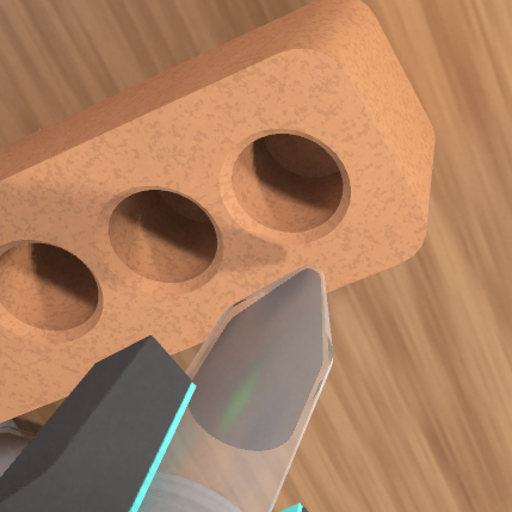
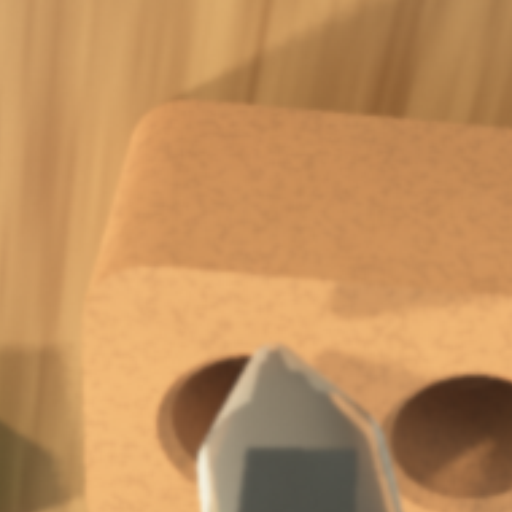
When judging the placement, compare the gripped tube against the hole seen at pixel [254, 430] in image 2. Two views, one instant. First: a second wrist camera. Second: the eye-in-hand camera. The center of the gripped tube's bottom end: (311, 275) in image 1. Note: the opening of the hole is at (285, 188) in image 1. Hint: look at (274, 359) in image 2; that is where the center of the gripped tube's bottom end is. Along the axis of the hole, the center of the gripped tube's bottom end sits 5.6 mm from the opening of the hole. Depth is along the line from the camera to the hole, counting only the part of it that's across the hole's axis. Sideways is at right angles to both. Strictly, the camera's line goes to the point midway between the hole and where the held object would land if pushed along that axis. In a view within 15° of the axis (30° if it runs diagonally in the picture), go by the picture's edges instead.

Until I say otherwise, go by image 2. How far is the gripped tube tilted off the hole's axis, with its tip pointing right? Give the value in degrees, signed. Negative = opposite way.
-9.7
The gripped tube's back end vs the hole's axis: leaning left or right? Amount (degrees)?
Right, 9.7°
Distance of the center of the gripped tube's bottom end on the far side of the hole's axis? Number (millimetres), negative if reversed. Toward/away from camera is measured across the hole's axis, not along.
-16
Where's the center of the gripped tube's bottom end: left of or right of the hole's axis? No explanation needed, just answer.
Right
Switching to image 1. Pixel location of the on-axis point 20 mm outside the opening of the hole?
(256, 247)
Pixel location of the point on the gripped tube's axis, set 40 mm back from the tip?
(214, 460)
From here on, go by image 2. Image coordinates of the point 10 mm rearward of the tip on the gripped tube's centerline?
(284, 414)
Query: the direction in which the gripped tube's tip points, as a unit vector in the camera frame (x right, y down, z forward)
[-0.17, -0.60, 0.78]
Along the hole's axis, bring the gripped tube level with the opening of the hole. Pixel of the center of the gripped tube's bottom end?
(276, 331)
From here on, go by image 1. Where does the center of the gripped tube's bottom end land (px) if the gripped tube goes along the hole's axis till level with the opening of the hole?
(317, 258)
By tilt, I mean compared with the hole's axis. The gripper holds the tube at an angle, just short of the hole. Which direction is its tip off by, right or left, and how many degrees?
Right, 6.0 degrees
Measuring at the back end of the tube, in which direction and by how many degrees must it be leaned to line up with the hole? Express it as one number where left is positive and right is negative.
-6.0°
